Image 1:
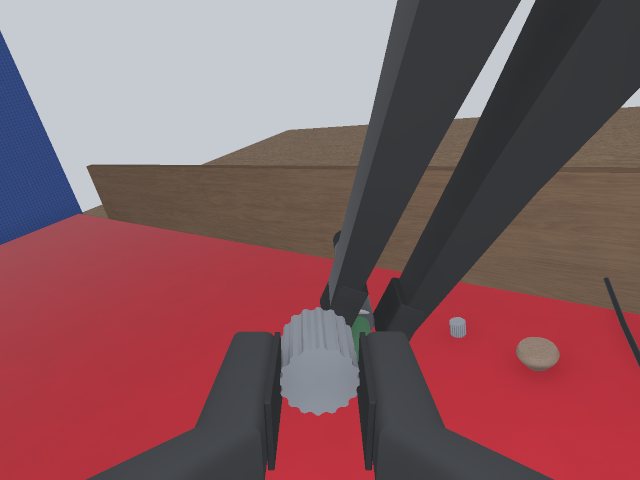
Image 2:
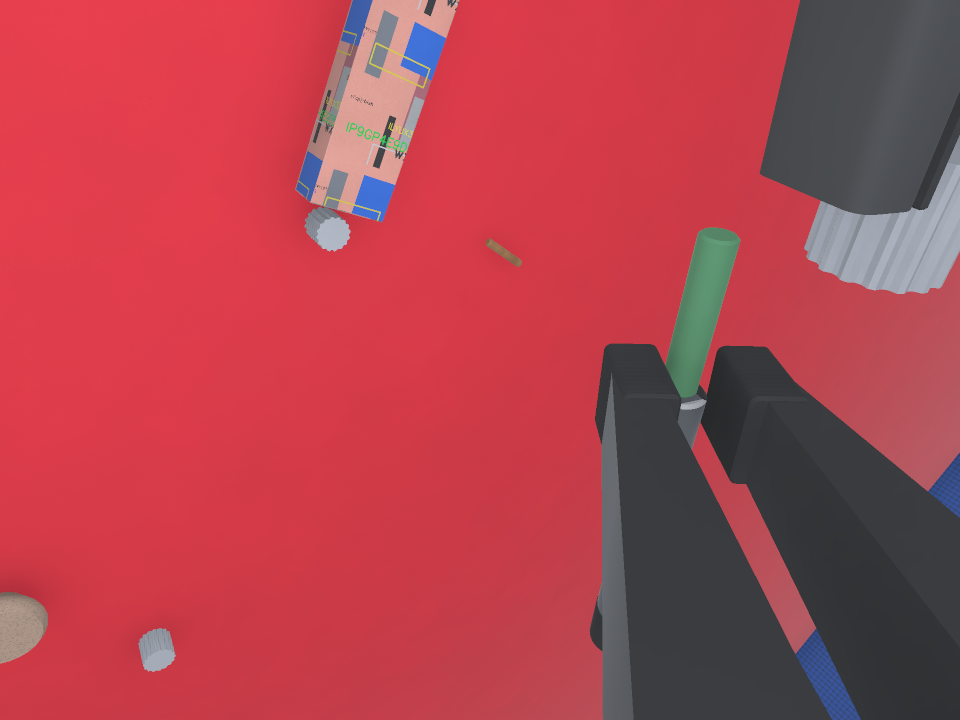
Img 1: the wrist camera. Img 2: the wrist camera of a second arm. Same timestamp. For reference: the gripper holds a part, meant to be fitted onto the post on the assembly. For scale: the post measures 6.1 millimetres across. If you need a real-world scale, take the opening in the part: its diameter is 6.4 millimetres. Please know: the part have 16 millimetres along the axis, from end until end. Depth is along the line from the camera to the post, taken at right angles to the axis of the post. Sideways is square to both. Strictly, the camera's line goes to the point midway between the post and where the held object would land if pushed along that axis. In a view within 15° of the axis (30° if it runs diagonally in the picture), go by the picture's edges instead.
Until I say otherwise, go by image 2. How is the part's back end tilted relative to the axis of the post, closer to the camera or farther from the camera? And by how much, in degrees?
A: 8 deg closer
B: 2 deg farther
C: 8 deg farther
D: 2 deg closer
D
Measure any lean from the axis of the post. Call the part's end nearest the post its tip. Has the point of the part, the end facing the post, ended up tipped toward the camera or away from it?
Away from it
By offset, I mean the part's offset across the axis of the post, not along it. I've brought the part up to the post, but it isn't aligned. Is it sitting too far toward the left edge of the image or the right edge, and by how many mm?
The right edge, 20.2 mm
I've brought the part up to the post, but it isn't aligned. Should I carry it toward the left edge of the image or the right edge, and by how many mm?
The left edge, 20.2 mm
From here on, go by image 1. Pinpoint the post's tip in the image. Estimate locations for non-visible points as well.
(370, 384)
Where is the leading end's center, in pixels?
(316, 338)
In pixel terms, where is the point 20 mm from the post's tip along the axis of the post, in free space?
(381, 447)
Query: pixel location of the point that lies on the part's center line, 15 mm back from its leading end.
(319, 377)
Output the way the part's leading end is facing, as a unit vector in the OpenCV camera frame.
[-0.04, -0.35, 0.93]
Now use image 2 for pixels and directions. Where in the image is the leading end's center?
(872, 262)
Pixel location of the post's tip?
(719, 234)
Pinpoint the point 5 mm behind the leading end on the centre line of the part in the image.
(886, 228)
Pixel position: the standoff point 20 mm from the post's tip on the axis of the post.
(758, 90)
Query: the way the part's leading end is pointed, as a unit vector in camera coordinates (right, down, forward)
[-0.03, 0.81, 0.58]
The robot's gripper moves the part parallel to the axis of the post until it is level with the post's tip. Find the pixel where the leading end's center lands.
(870, 265)
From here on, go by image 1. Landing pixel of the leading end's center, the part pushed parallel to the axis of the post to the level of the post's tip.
(316, 337)
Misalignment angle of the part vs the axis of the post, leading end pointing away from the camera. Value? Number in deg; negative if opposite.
1
